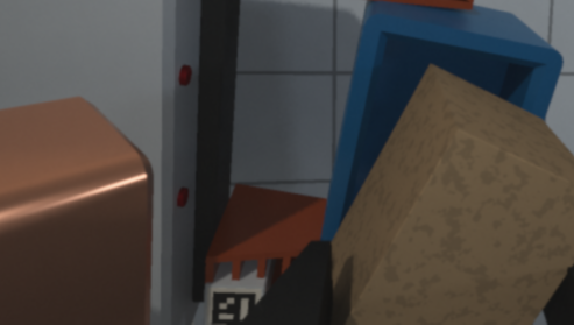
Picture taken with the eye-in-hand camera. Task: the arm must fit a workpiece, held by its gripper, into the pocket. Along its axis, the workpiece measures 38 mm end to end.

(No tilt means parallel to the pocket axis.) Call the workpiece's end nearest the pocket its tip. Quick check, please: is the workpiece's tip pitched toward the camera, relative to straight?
No

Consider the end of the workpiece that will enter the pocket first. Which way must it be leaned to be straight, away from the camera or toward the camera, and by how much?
Toward the camera, 2°

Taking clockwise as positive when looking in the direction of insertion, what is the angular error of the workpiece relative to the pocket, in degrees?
15°

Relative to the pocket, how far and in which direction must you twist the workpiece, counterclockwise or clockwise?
Twist it 15° counterclockwise.

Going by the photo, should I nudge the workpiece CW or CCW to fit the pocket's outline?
Nudge it 15° CCW.

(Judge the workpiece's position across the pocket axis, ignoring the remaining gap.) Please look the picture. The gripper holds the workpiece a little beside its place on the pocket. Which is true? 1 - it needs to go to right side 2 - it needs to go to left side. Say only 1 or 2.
1

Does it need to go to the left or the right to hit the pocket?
right

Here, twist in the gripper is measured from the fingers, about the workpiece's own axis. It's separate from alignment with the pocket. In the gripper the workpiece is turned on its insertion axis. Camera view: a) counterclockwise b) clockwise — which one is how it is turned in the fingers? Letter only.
b

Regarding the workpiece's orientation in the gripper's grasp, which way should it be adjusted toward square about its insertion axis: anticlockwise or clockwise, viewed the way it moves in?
Anticlockwise

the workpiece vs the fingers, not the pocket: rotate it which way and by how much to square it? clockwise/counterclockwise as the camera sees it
counterclockwise, 27°

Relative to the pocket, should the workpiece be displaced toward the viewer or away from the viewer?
Toward the viewer
